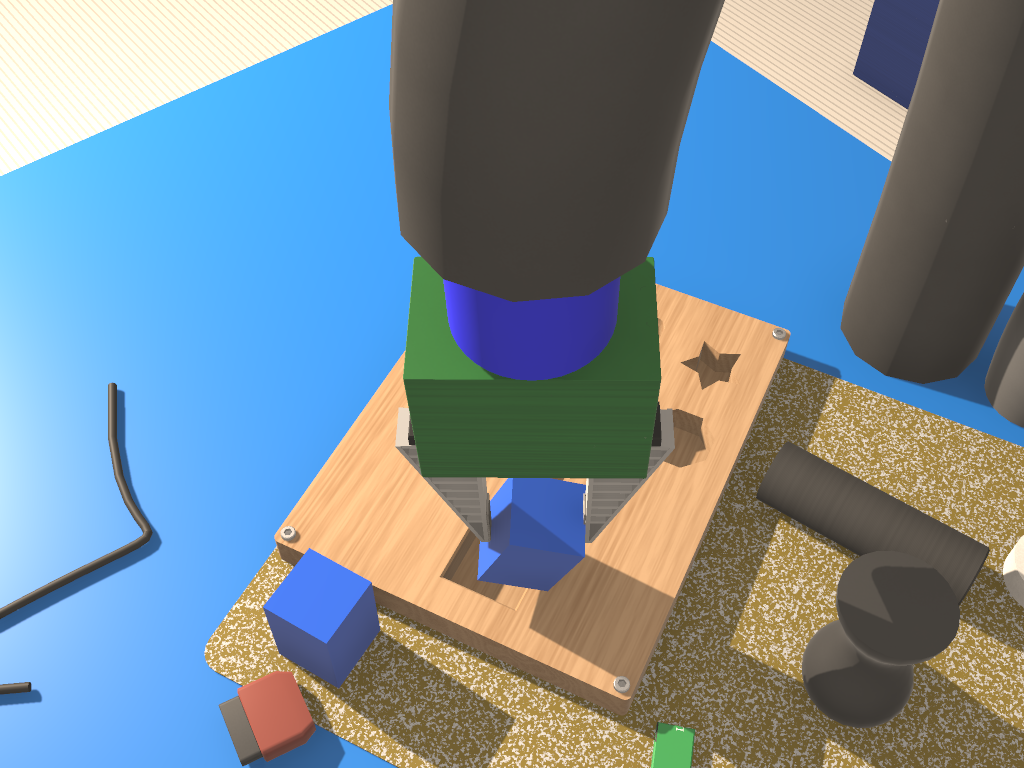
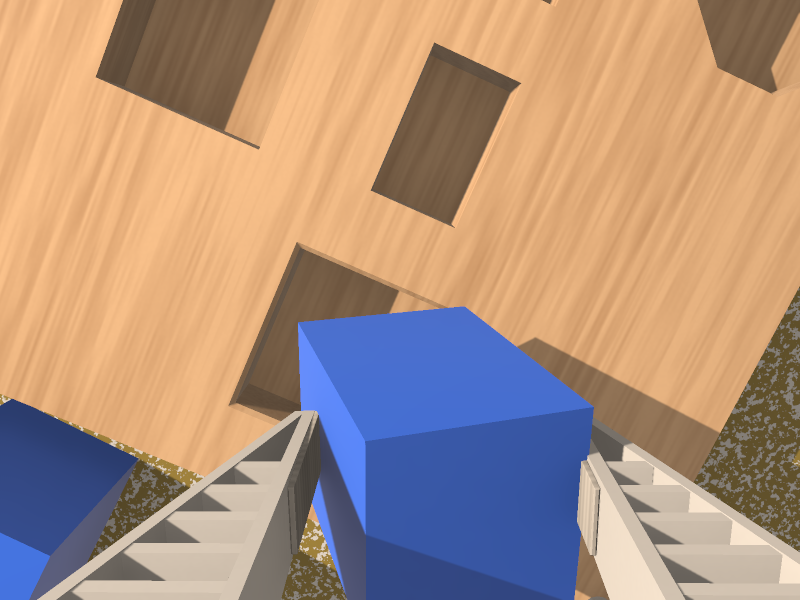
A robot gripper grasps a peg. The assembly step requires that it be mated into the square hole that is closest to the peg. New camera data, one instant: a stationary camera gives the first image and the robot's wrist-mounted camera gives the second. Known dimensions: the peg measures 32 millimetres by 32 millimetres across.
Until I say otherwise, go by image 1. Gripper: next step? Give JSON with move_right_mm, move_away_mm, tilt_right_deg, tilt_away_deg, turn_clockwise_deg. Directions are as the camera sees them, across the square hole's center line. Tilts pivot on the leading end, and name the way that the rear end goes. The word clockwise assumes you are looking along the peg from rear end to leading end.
{"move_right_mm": -8.0, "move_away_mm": 3.0, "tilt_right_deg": -17, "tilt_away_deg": 9, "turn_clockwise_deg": 25}
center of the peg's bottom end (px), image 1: (514, 551)
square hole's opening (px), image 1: (496, 559)
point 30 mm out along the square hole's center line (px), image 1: (496, 525)
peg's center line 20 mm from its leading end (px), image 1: (529, 535)
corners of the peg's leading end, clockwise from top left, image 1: (481, 511), (549, 523), (547, 591), (477, 580)
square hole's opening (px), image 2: (346, 361)
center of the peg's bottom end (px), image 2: (383, 393)
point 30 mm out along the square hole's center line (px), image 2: (334, 406)
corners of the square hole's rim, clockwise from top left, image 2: (299, 248), (460, 318), (390, 468), (234, 403)
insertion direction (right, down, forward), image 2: [-0.01, -0.17, 0.98]
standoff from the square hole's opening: 13.4 mm
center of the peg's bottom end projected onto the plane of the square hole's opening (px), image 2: (385, 374)
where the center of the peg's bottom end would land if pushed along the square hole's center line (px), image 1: (514, 566)
